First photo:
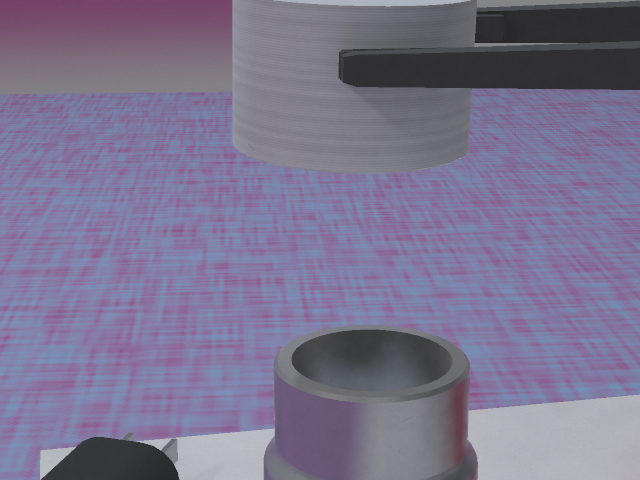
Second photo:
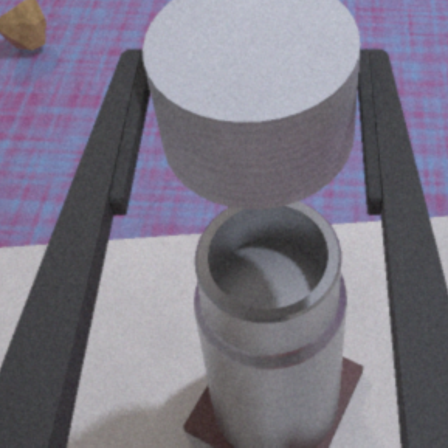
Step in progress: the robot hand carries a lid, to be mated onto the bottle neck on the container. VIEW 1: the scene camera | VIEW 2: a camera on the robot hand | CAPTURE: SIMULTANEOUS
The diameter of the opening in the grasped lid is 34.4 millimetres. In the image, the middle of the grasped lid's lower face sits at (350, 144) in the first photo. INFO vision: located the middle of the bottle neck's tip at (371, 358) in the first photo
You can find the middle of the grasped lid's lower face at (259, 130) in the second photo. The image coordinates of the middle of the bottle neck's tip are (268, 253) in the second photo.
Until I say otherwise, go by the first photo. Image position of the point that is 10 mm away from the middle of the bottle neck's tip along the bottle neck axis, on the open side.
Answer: (372, 303)
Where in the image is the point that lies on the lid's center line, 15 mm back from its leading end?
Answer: (353, 51)
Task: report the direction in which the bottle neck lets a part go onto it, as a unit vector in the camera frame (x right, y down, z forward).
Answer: [0.00, 0.96, 0.29]
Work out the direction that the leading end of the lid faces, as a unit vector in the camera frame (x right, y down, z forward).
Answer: [-0.02, 0.95, 0.30]
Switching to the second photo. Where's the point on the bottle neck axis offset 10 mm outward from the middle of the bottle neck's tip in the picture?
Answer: (266, 228)
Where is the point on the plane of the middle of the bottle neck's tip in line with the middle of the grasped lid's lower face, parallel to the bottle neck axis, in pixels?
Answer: (265, 238)
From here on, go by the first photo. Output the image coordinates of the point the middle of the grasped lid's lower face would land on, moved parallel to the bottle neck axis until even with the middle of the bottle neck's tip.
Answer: (348, 361)
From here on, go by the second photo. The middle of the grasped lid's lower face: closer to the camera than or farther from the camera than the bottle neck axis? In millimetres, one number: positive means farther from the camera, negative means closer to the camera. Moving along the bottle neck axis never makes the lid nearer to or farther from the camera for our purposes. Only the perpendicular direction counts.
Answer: 4
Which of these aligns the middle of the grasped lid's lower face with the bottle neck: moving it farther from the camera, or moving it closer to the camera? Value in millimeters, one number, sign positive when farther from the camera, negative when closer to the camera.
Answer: -4
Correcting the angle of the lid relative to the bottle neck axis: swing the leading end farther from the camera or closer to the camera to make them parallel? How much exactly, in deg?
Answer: 1.2 degrees closer
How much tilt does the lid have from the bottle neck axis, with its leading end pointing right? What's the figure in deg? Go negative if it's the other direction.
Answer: 0.8
